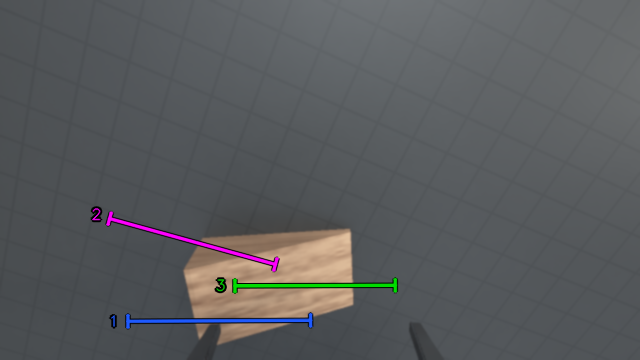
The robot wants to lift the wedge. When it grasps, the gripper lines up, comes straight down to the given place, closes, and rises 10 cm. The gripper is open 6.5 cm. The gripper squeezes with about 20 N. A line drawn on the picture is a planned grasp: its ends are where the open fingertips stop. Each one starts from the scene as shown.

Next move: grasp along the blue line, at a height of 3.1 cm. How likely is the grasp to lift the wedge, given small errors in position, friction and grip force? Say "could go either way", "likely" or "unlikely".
unlikely

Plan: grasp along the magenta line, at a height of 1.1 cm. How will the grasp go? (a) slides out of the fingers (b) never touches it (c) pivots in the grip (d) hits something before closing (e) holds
d
